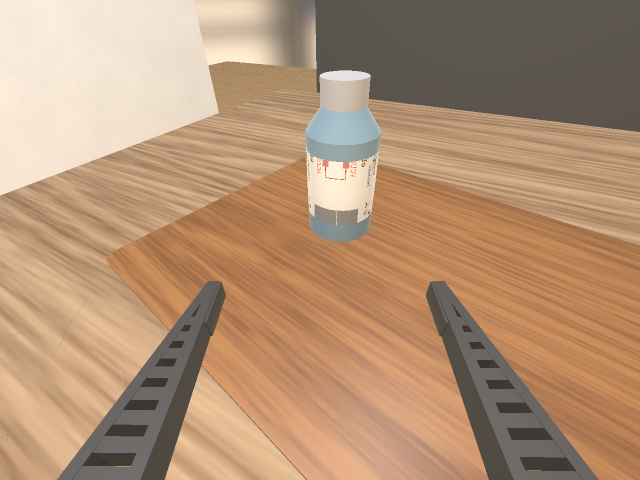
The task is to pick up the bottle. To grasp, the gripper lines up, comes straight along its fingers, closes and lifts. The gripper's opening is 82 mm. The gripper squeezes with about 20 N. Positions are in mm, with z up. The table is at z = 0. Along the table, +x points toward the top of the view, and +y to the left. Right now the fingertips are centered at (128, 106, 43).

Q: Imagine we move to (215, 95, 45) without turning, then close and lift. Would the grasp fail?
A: Yes

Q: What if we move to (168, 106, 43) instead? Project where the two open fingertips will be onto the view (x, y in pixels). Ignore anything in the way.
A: (244, 227) and (404, 226)

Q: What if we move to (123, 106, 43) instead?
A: (221, 297) and (431, 297)

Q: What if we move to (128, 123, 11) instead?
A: (204, 333) and (376, 334)

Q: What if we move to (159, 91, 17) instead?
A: (278, 275) and (429, 275)

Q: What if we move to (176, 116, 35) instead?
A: (232, 232) and (380, 231)

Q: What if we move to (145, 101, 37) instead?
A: (248, 268) and (427, 268)

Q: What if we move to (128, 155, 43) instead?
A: (103, 289) and (305, 289)

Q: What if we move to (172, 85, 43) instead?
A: (286, 224) and (444, 223)
